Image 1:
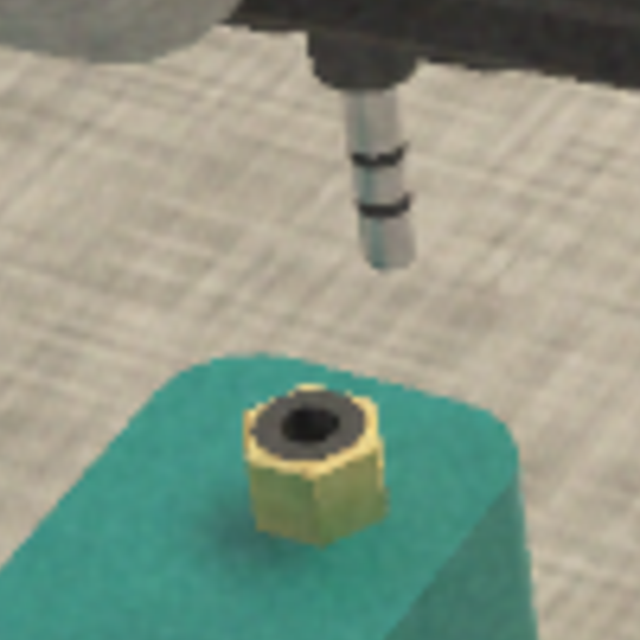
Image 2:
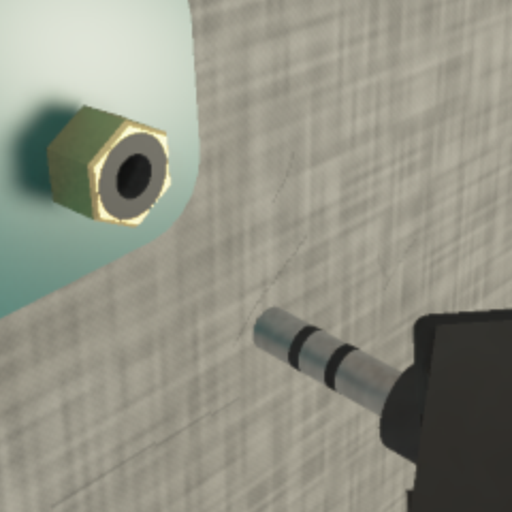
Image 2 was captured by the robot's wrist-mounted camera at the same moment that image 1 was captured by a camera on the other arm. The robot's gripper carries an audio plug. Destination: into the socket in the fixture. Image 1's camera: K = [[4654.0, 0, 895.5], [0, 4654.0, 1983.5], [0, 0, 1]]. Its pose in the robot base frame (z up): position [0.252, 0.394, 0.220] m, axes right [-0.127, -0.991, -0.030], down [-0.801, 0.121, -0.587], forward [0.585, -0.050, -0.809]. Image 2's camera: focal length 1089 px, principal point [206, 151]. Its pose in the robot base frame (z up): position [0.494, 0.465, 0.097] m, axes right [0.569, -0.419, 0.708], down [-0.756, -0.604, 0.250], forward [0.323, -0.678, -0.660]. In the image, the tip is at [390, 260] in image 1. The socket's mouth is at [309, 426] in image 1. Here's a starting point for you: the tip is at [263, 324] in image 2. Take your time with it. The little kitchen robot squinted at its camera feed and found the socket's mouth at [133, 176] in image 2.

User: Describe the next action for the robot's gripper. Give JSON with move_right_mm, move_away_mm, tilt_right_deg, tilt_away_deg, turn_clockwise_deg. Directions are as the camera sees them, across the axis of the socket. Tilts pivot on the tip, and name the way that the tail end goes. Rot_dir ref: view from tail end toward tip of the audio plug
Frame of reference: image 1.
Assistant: {"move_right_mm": -6.7, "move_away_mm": 4.9, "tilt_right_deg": 0, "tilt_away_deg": 2, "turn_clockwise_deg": 0}
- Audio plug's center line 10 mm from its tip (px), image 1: [372, 119]
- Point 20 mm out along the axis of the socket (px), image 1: [266, 151]
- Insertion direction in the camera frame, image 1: [0.03, 0.59, 0.81]
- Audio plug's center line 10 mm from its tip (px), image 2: [364, 379]
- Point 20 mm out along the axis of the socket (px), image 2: [318, 250]
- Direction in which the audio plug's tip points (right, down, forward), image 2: [-0.69, -0.28, 0.67]
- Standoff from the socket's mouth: 14.7 mm
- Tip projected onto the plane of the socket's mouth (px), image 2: [137, 264]
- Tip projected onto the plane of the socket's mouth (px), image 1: [417, 459]
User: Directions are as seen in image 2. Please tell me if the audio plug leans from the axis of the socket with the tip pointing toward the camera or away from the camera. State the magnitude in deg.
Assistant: Away, 0.5 degrees
